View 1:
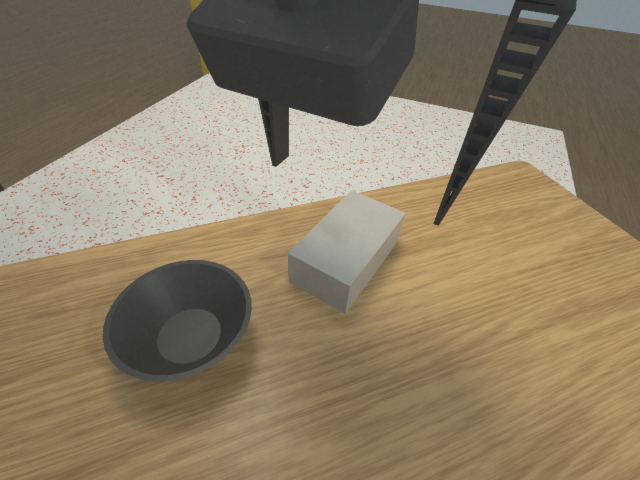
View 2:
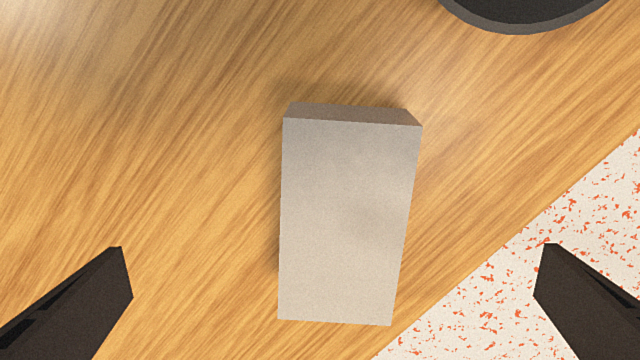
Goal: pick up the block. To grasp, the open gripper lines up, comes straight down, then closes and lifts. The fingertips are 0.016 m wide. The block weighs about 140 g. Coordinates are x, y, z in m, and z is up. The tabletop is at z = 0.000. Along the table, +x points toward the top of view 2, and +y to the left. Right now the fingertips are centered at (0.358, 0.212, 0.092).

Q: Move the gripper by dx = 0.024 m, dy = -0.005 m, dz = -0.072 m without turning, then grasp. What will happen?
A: It's held firmly, and lifts cleanly.

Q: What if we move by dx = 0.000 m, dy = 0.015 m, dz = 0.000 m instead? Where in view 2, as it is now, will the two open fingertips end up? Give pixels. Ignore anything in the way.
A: (70, 272) and (478, 269)

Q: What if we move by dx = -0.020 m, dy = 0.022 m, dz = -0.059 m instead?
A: (152, 229) and (402, 227)

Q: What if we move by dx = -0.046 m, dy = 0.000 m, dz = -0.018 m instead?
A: (176, 354) and (483, 354)

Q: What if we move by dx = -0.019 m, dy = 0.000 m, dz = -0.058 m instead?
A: (203, 229) and (457, 226)
